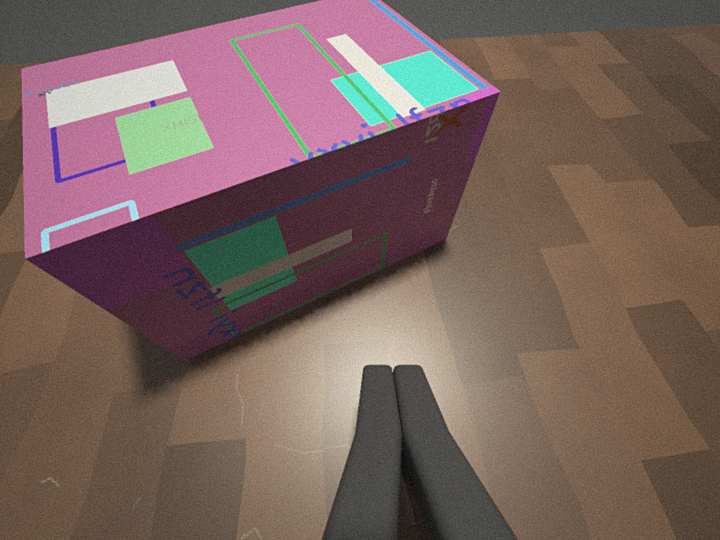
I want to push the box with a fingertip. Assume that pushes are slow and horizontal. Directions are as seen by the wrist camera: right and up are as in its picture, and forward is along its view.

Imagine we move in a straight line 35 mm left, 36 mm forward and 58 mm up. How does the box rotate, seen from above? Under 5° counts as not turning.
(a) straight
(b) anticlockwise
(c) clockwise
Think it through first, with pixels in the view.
The push goes from [392, 386] to [301, 219].
In the view, it goes mostly up.
The center of mass is at [277, 171]. Projected to the push's height, it's at [283, 193].
The push's line passes through the center of mass.
Pushing up, through the center of mass, slides it with almost no turn.
Answer: a
